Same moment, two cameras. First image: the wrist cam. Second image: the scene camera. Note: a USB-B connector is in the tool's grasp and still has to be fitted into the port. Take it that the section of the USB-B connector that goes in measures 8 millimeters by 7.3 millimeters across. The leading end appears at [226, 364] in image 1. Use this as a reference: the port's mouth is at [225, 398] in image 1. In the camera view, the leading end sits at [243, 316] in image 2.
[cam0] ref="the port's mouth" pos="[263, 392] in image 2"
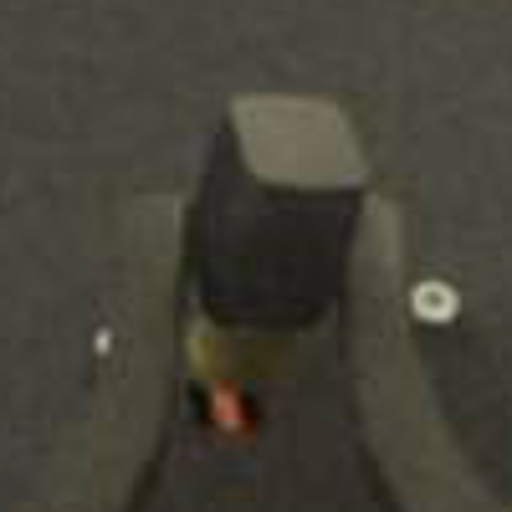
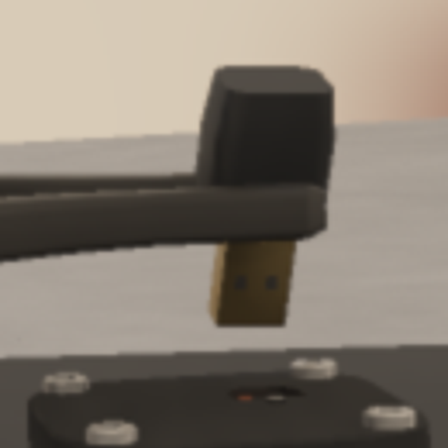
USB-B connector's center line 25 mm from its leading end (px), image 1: [286, 176]
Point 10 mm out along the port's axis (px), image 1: [223, 343]
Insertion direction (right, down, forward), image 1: [0.00, 0.62, 0.79]
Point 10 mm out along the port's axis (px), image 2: [261, 309]
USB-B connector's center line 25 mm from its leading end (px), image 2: [269, 114]
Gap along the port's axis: 9.3 mm
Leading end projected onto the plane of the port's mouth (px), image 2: [245, 393]
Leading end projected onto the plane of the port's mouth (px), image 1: [228, 415]
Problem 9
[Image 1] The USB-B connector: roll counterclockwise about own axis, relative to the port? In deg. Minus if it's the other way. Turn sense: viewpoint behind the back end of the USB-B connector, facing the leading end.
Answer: 1
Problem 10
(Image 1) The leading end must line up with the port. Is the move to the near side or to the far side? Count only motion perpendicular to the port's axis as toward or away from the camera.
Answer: Far side
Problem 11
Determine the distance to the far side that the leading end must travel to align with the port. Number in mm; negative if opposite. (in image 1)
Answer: 2.1
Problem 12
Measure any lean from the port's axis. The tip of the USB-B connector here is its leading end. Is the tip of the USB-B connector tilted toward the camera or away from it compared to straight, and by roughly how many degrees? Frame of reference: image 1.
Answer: Toward the camera, 7°
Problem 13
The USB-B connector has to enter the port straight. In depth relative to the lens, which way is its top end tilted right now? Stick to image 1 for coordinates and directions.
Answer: Away from the lens
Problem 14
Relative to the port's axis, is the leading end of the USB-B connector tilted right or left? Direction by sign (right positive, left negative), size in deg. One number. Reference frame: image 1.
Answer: -14
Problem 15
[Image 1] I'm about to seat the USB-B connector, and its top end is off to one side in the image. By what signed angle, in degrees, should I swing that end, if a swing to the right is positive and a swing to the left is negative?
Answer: -14°
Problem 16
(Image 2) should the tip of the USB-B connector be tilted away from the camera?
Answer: no
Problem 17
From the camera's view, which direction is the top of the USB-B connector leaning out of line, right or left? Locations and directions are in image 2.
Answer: Right
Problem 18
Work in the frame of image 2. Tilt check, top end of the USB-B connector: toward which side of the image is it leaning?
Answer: Right
